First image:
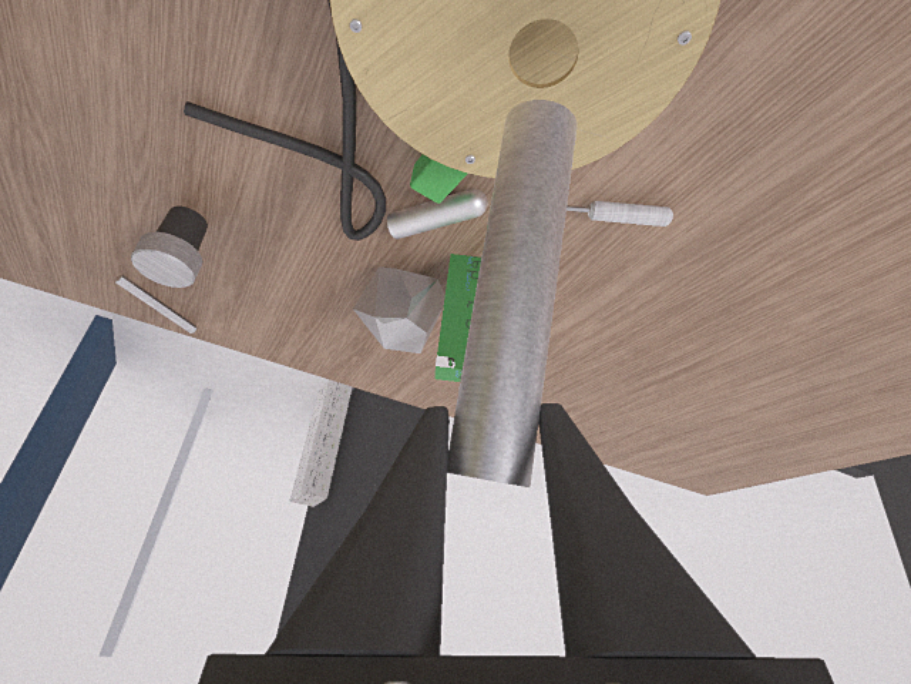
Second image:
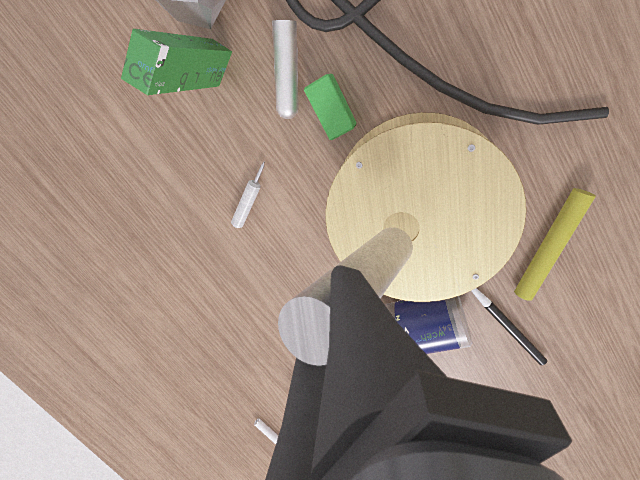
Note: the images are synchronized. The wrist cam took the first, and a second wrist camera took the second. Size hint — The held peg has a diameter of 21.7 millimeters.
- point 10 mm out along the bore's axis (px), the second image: (401, 235)

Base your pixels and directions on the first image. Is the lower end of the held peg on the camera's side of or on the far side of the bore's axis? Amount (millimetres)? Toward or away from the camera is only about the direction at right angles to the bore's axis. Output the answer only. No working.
far side, 5 mm
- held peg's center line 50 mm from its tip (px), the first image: (517, 277)
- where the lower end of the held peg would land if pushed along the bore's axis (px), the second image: (394, 225)
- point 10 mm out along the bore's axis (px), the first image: (542, 73)
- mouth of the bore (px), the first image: (543, 55)
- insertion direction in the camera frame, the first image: [0.10, -0.85, 0.52]
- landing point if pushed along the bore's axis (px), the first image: (541, 69)
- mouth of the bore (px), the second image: (401, 228)
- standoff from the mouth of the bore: 29 mm

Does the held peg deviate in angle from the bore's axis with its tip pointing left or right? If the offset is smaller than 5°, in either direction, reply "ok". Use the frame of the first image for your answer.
right
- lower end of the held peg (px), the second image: (393, 246)
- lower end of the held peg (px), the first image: (540, 125)

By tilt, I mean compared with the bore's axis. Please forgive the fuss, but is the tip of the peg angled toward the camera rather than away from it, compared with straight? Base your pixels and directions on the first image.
Yes

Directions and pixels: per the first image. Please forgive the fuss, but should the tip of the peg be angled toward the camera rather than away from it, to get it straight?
No
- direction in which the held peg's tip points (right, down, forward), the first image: [0.17, -0.95, 0.25]

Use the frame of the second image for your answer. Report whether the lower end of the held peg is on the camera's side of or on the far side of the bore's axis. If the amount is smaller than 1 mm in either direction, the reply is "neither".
camera's side
